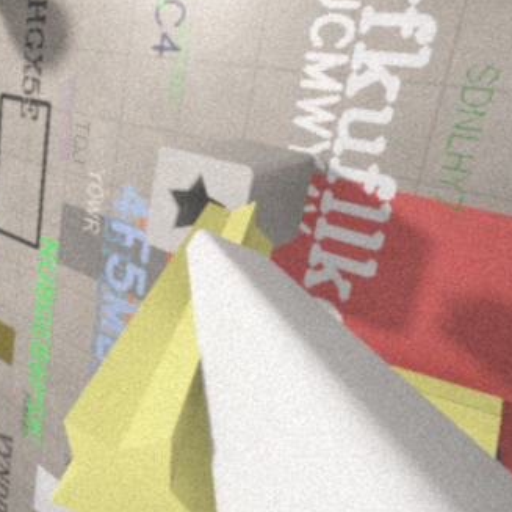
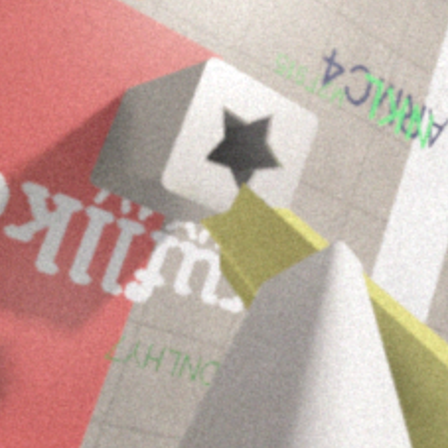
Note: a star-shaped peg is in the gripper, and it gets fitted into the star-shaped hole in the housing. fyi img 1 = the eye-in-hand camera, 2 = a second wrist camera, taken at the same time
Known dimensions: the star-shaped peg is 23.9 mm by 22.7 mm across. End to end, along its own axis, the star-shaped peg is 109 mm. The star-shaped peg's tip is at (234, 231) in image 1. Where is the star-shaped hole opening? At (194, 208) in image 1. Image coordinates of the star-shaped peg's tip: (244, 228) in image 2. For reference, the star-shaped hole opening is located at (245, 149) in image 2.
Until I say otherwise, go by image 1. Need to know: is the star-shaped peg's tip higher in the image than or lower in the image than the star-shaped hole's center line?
lower

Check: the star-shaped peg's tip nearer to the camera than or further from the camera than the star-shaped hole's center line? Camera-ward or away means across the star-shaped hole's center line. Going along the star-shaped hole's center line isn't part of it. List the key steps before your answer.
Image 1: tip at (234, 231), star-shaped hole at (194, 208)
Image 2: tip at (244, 228), star-shaped hole at (245, 149)
Let g be the gap along the axis, d the offset away from image 1's camera, and s the offset downward in image 1
s ≈ 12.0 mm
In image 1 it looks -10.0 mm out along the axis: 0.51 g + 0.86 d - 0.05 s = -10.0
In image 2 it looks 20.4 mm across the axis (down is positive): -0.99 d + 0.11 s = 20.4
Solving: g = 14.1 mm, d = -19.3 mm
Answer: nearer

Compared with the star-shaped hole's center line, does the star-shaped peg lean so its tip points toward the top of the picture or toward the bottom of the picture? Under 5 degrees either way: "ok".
up

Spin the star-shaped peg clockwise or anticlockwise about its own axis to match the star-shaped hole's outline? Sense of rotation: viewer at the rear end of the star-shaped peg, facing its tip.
anticlockwise

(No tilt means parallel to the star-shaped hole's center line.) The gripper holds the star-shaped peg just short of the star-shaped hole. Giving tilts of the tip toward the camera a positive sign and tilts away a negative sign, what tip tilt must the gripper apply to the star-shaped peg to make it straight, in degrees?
+14°

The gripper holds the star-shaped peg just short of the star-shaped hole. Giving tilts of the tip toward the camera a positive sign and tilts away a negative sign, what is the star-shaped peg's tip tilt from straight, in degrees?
-14°
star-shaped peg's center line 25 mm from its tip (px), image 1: (222, 260)
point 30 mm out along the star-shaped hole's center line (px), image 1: (148, 222)
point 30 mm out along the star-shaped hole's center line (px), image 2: (306, 144)
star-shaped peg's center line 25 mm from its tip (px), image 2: (279, 266)
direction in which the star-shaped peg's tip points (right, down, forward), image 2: [-0.30, -0.28, 0.91]
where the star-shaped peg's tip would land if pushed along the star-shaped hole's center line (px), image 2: (220, 224)
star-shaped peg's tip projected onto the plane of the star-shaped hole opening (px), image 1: (251, 224)

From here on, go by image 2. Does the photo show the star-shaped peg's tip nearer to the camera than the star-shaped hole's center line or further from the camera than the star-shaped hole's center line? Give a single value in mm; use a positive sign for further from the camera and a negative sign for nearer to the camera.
-7.2

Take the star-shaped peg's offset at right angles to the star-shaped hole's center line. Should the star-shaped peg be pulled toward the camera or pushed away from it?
pushed
